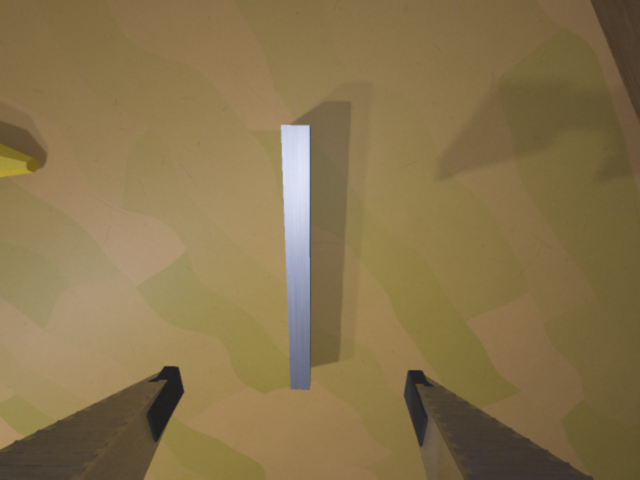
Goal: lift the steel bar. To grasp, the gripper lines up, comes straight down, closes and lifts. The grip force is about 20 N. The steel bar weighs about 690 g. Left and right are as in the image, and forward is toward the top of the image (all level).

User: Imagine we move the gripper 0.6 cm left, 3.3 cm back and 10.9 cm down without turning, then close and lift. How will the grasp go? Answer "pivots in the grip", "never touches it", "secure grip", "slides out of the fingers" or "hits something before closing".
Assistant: secure grip

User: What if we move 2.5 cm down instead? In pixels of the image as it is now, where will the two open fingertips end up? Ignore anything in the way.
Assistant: (208, 336) and (391, 339)

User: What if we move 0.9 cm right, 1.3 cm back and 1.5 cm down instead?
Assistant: (222, 373) and (411, 376)

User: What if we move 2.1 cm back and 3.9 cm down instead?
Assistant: (223, 349) and (380, 351)

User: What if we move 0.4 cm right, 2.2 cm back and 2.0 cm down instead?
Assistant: (217, 379) and (397, 382)

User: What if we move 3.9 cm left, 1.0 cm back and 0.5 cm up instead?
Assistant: (82, 407) and (306, 411)

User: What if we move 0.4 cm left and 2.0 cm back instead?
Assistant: (181, 415) and (390, 419)

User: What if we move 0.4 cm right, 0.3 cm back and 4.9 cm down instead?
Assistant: (232, 311) and (386, 313)

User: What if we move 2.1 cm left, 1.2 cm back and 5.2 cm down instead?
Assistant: (193, 321) and (342, 323)
